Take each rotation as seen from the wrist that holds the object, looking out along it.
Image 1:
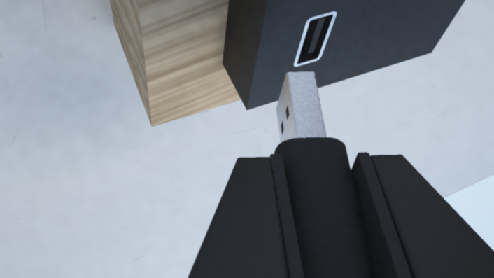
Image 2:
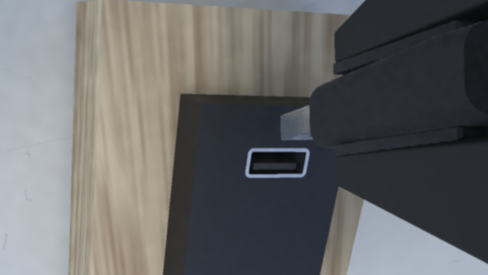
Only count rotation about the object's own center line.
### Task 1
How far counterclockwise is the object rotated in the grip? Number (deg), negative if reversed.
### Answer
0
